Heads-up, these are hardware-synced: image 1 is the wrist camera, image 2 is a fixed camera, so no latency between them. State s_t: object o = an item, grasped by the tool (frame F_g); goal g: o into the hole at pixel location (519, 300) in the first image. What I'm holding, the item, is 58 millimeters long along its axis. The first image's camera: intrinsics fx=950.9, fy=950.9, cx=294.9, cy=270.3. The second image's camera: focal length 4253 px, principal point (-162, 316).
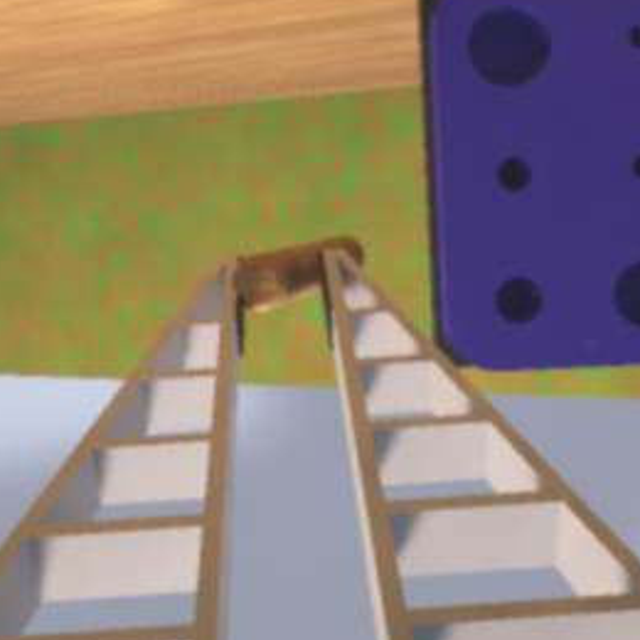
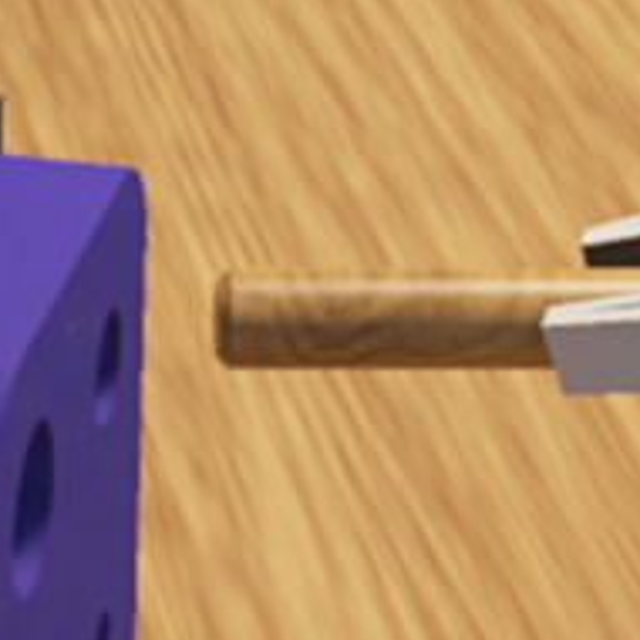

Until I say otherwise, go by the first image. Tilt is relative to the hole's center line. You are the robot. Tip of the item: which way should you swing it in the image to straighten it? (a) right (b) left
b

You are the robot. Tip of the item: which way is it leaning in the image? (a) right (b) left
a

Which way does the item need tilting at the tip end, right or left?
Left

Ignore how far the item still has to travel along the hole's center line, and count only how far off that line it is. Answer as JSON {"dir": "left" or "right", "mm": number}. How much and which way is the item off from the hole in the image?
{"dir": "left", "mm": 41.8}

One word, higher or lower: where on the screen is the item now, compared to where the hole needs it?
higher

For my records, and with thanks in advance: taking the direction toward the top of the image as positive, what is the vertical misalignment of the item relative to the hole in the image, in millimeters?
+10.6 mm
